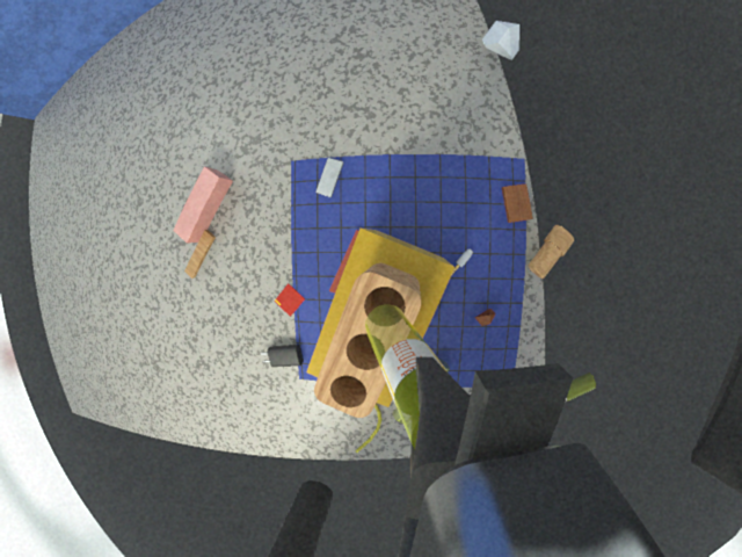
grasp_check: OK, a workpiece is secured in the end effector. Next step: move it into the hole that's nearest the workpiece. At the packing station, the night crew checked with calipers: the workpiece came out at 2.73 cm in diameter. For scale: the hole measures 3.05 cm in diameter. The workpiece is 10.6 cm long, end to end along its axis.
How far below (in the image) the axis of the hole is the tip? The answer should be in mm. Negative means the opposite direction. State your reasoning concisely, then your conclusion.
Tip at [385, 323], hole at [384, 306]
Gap along the axis ≈ 22.6 mm
Pushed straight in, it lands at [388, 314]
Its miss has a component of 7.7 px down in the image
Scale that way ≈ 1.32 px/mm
Offset = 7.7 / 1.32 = 5.8 mm
=> 5.8

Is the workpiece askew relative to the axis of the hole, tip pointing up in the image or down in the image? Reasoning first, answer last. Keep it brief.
Tip at [385, 323]
50 mm back along its center line: [406, 360]
If it were straight, that would be at [376, 350]
The difference has a component of 10.3 px down in the image
At about 1.78 px/mm, that's 10.3 / 1.78 = 5.8 mm
Its rear end leans asin(5.8 / 50) = 7° that way, so its tip points up in the image
=> Up

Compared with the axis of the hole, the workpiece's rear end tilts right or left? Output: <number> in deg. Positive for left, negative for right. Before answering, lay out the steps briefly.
Tip at [385, 323]
50 mm back along its center line: [406, 360]
If it were straight, that would be at [376, 350]
The difference has a component of 29.6 px right
At about 1.94 px/mm, that's 29.6 / 1.94 = 15.3 mm
Its rear end leans asin(15.3 / 50) = 18° that way, so its tip points left
=> -18

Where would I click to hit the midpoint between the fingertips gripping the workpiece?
[421, 386]

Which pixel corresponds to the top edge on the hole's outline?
[384, 286]

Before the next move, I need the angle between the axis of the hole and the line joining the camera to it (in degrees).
14°

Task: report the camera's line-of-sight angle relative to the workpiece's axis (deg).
26°

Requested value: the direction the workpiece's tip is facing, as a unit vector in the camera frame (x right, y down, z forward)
[-0.17, -0.25, 0.95]

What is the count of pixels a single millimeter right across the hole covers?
1.4
